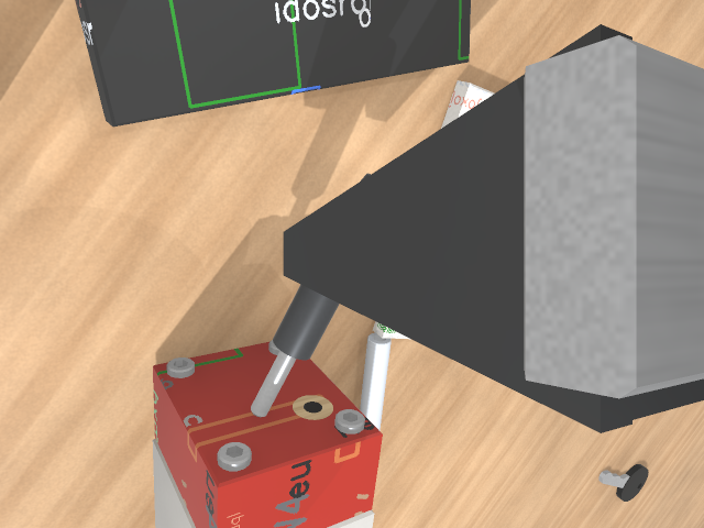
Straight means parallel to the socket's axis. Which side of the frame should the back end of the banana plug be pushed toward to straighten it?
Left
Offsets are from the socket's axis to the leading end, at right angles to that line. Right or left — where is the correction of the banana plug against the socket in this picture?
Right
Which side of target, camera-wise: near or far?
Near.
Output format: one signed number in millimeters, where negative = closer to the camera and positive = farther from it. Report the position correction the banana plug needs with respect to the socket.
4.1
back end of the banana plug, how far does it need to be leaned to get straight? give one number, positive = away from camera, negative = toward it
-5°
